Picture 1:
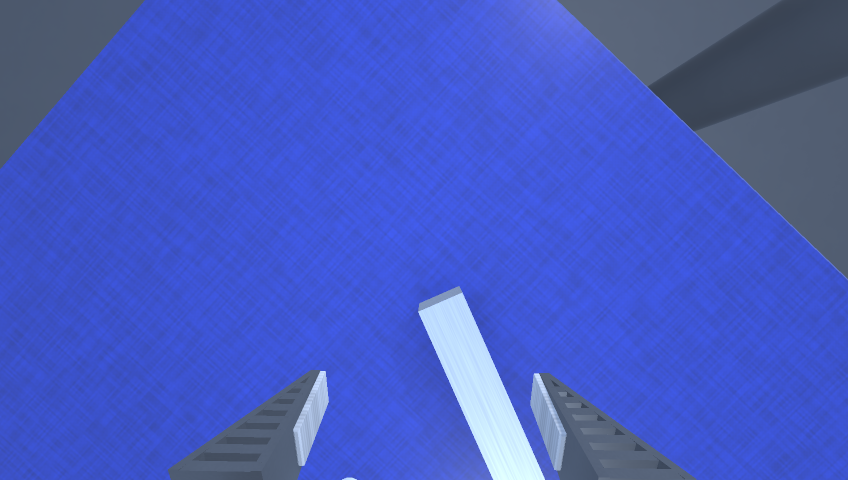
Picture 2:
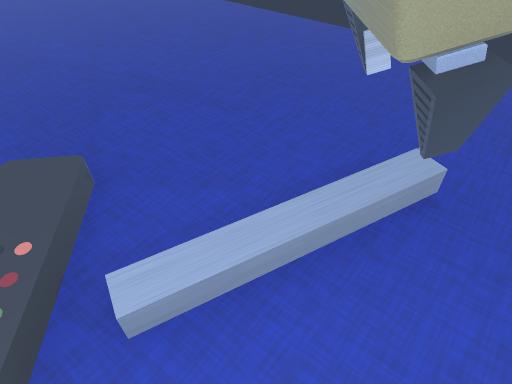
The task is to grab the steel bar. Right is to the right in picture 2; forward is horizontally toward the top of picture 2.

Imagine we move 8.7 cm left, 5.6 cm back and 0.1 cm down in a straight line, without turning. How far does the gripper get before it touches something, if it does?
All the way
